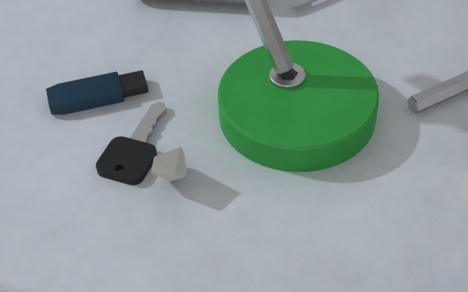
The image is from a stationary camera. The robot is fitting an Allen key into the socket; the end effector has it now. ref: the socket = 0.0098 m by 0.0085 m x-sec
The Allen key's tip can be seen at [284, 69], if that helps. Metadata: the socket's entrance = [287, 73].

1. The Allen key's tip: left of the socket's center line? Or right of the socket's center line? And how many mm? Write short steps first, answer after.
Bottom at [284, 69], socket at [287, 73]
Gap along the axis ≈ 2.8 mm
Pushed straight in, it lands at [284, 74]
Its miss has a component of 2.6 px left
Scale that way ≈ 2.21 px/mm
Offset = 2.6 / 2.21 = 1.2 mm
Answer: Left, 1.2 mm
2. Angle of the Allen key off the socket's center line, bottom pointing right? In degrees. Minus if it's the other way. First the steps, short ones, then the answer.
Bottom at [284, 69]
30 mm back along its center line: [259, 10]
If it were straight, that would be at [286, 16]
The difference has a component of 26.8 px left
At about 2.33 px/mm, that's 26.8 / 2.33 = 11.5 mm
Its top leans asin(11.5 / 30) = 23° that way, so its bottom points right
Answer: 23
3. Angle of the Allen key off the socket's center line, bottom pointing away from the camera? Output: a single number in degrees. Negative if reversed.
-19
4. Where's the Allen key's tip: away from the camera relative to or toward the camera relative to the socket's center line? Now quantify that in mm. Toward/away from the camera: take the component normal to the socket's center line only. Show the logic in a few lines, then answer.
Bottom at [284, 69], socket at [287, 73]
Gap along the axis ≈ 2.8 mm
Pushed straight in, it lands at [284, 74]
Its miss has a component of 0.8 px toward the camera
Scale that way ≈ 1.46 px/mm
Offset = 0.8 / 1.46 = 0.5 mm
Answer: Toward, 0.5 mm
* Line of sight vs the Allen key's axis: 69°
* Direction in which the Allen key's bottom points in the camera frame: [0.39, 0.82, 0.41]
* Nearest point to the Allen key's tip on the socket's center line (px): [287, 69]
